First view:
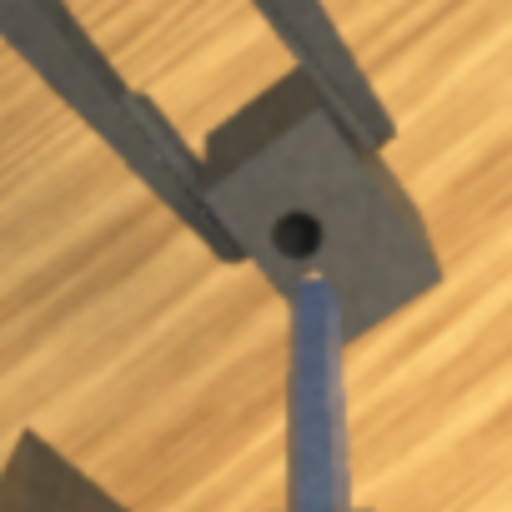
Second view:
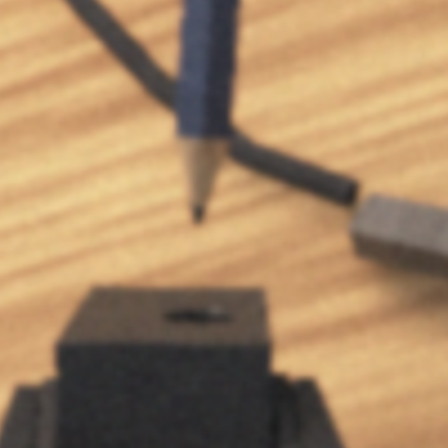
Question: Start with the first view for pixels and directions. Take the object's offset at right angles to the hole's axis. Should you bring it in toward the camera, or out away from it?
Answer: In toward the camera
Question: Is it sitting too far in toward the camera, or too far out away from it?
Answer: Too far out away from it
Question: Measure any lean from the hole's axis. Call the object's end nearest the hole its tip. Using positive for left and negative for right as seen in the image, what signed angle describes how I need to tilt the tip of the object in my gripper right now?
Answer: 2°
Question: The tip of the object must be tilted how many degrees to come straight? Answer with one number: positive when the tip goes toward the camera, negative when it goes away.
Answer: -2°
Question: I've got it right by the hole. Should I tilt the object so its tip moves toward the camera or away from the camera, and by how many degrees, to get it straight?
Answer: Tip away from the camera, 2°
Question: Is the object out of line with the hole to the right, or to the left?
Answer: right
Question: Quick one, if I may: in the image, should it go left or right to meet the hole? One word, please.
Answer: left
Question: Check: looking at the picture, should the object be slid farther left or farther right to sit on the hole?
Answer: Farther left
